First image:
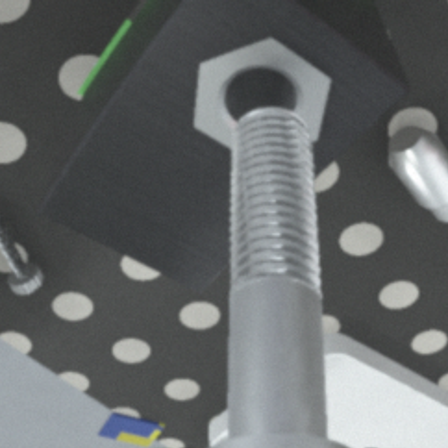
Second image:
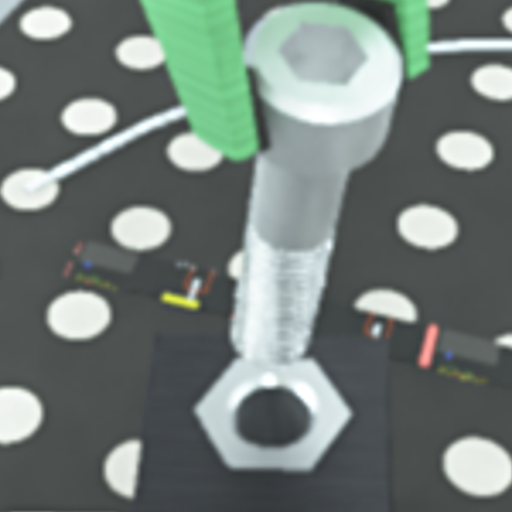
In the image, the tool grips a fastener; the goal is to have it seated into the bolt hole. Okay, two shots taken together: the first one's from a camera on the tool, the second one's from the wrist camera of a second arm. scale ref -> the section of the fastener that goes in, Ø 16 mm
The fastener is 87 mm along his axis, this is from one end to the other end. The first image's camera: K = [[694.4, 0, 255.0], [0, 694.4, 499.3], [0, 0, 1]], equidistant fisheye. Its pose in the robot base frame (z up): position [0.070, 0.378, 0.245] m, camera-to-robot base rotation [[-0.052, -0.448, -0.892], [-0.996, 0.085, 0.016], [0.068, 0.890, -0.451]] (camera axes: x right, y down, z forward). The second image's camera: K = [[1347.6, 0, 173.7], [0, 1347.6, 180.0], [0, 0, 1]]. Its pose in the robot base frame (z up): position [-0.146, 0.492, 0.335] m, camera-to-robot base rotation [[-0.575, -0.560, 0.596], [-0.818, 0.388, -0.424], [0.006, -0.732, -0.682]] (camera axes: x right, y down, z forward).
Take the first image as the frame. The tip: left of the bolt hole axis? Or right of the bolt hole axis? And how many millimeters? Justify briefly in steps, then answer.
Tip at (271, 133), bolt hole at (260, 102)
Gap along the axis ≈ 19.8 mm
Pushed straight in, it lands at (270, 91)
Its miss has a component of 9.8 px right
Scale that way ≈ 4.46 px/mm
Offset = 9.8 / 4.46 = 2.2 mm
Answer: Right, 2.2 mm
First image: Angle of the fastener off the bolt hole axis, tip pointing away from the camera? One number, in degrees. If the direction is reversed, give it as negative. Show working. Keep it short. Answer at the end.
If it were straight, the fastener would be seen about 30° from end-on
It's seen about 42° from end-on
Its tail end leans 42 - 30 = 12° farther from the camera, so its tip points closer to the camera
Answer: -12
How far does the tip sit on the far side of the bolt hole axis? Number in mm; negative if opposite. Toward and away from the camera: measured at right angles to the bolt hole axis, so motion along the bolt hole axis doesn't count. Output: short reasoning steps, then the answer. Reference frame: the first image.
The first image: tip at (271, 133), bolt hole at (260, 102)
The second image: tip at (269, 338), bolt hole at (272, 411)
Let g be the gap along the axis, d the offset away from the first image's camera, and s the offset to the right in the first image
s ≈ 2.2 mm
In the first image it looks 6.6 mm out along the axis: 0.46 g + 0.89 d - 0.01 s = 6.6
In the second image it looks 14.9 mm out along the axis: 0.61 g - 0.65 d + 0.45 s = 14.9
Solving: g = 19.8 mm, d = -2.8 mm
Answer: -2.8
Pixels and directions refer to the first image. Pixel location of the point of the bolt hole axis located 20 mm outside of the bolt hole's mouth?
(261, 145)
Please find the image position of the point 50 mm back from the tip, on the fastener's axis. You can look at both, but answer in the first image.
(276, 340)
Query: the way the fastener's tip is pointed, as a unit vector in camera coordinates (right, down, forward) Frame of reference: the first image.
[0.00, -0.95, 0.30]
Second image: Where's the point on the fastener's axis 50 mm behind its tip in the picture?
(296, 194)
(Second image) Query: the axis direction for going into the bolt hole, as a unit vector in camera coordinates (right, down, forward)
[0.08, 0.74, 0.67]
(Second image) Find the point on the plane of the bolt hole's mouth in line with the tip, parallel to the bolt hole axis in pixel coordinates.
(272, 398)
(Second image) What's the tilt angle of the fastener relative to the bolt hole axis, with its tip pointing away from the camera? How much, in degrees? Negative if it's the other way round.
11
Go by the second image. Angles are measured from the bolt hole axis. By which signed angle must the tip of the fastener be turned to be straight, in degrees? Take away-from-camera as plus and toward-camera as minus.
-11°
